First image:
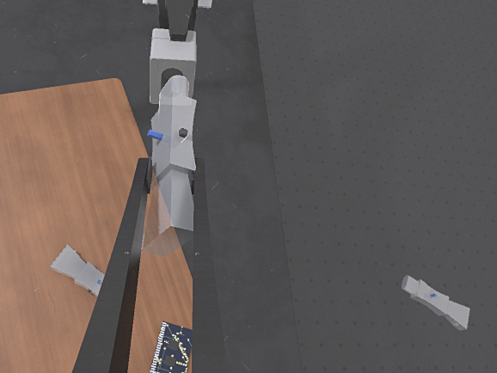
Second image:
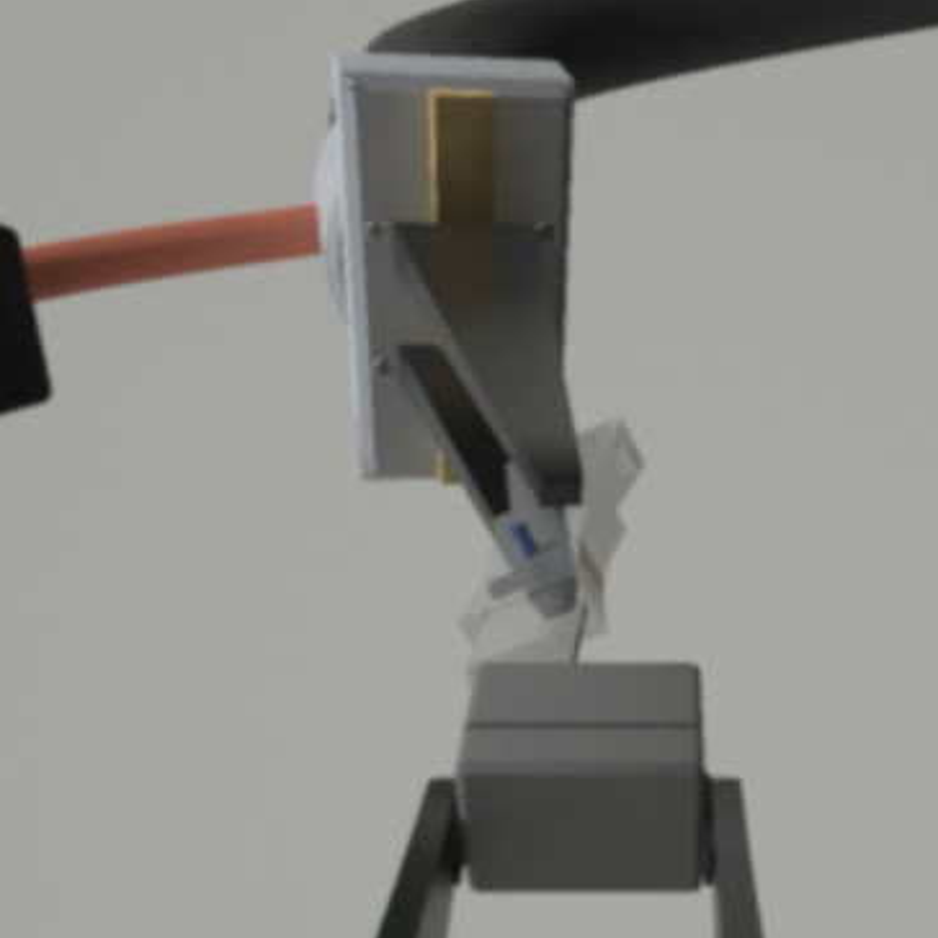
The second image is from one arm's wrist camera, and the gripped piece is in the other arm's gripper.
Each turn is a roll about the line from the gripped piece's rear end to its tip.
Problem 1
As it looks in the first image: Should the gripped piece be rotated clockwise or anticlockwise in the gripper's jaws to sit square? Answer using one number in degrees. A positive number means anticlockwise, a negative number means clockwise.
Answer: 30
